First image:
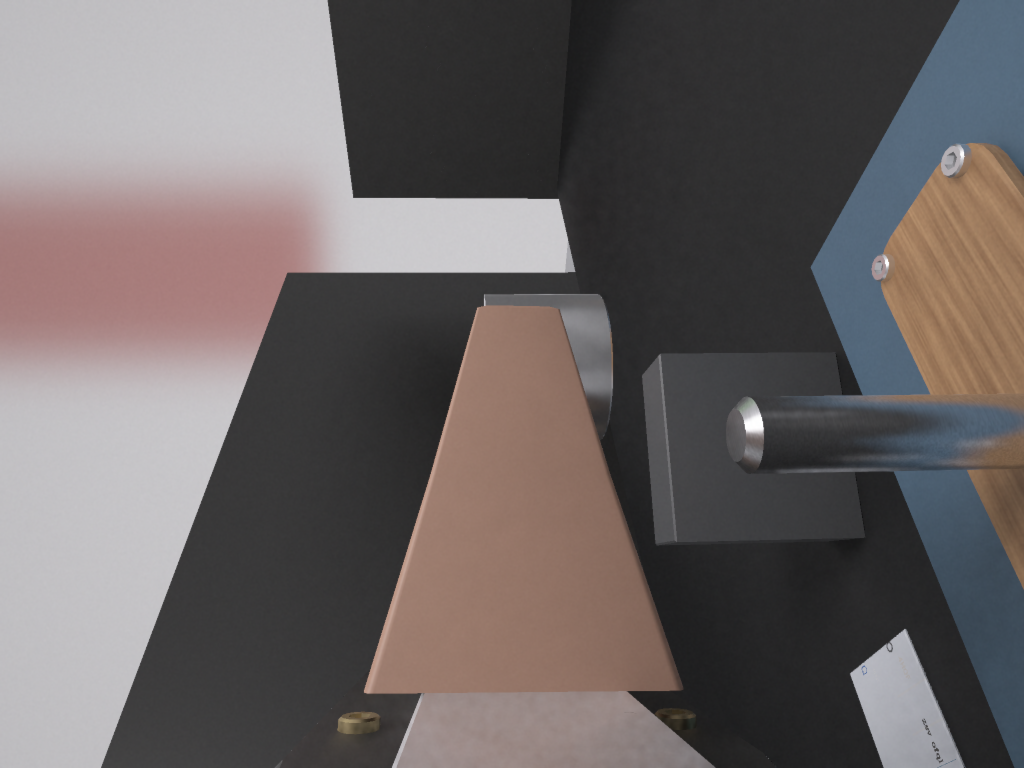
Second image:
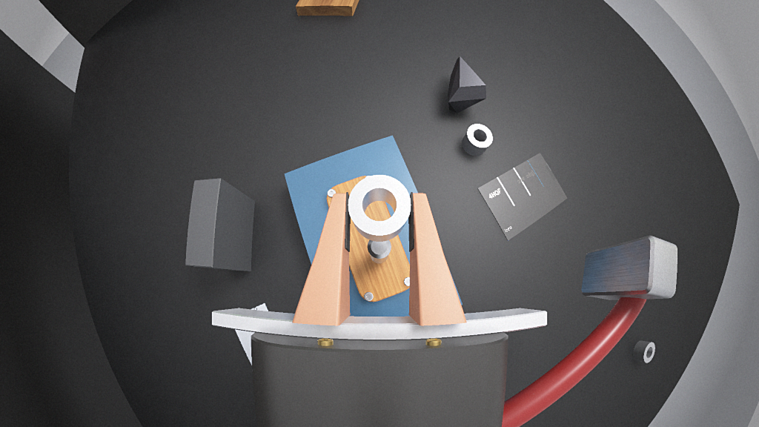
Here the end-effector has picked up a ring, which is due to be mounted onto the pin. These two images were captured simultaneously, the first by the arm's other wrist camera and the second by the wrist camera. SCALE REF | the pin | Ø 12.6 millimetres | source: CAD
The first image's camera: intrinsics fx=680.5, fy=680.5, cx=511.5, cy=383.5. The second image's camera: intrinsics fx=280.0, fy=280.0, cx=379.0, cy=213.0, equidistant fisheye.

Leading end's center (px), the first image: [598, 367]
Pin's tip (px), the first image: [735, 435]
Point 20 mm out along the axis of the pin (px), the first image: [614, 437]
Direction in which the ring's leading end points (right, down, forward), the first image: [1.00, -0.01, 0.06]
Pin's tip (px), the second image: [379, 246]
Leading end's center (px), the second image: [379, 215]
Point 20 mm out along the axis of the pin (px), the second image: [379, 241]
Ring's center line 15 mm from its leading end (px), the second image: [379, 206]
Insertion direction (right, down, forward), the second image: [0.00, 0.23, 0.97]
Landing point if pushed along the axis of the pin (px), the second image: [379, 224]
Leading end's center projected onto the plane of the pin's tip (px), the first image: [728, 366]

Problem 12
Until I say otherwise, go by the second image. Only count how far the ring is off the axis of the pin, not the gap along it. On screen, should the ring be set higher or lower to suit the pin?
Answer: lower

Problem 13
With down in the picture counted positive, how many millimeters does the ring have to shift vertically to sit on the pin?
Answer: 11.6 mm
